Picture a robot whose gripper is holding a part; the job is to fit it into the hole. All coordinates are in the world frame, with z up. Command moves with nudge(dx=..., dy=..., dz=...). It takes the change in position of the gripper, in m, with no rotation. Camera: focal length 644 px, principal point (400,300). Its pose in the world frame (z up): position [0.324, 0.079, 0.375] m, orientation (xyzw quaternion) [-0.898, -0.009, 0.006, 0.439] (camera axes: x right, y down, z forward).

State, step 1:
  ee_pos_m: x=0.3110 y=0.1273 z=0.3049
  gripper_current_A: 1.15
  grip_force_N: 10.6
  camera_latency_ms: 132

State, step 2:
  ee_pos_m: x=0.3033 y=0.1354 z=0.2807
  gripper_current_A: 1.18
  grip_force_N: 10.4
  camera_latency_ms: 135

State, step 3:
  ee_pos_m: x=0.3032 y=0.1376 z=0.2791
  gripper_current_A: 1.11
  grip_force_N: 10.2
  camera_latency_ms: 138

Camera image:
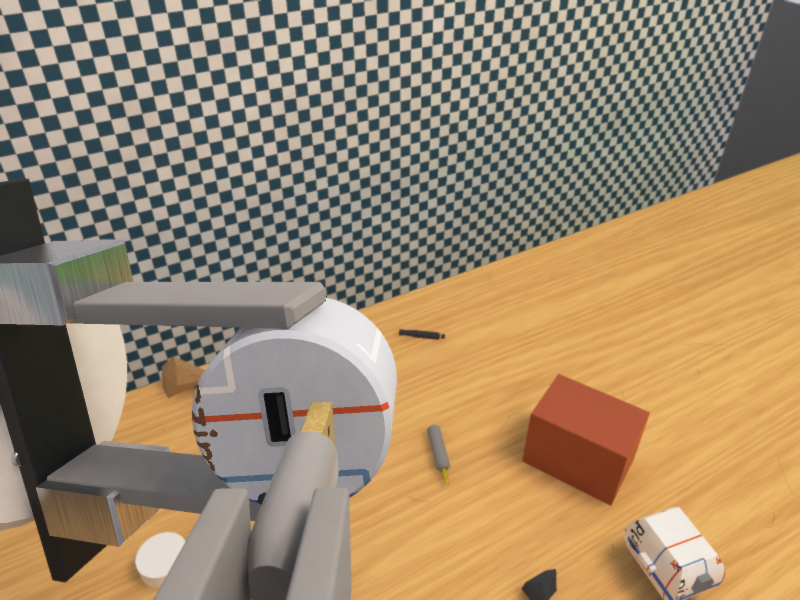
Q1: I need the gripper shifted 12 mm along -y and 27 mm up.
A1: nudge(dx=0.0000, dy=-0.0120, dz=0.0270)

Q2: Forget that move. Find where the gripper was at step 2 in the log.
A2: x=0.3033 y=0.1354 z=0.2807

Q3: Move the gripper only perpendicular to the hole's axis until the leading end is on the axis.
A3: nudge(dx=-0.0117, dy=-0.0006, dz=-0.0022)
